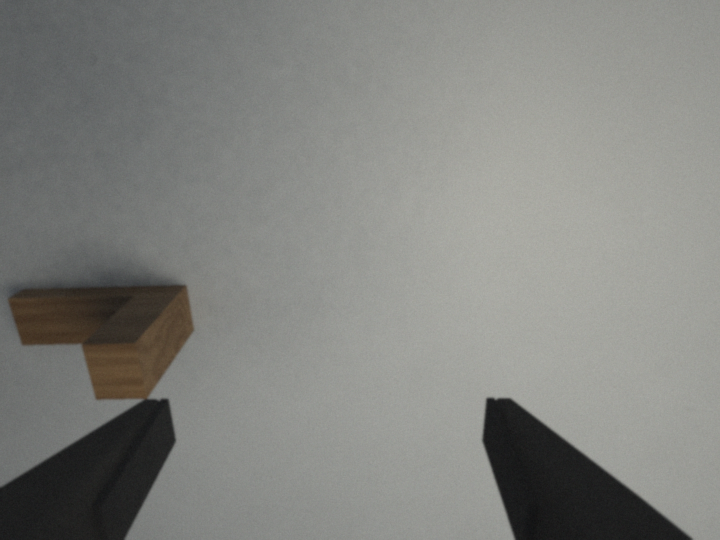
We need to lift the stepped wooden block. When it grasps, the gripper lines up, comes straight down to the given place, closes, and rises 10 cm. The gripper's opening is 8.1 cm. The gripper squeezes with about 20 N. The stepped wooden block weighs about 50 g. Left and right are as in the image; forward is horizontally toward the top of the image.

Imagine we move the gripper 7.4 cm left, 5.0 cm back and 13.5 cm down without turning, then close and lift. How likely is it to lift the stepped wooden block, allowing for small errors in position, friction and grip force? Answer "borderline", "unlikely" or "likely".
unlikely

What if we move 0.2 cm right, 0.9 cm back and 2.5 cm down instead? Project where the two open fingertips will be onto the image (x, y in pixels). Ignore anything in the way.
(211, 392) and (468, 391)

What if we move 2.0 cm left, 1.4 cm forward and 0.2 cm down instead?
(88, 369) and (406, 368)
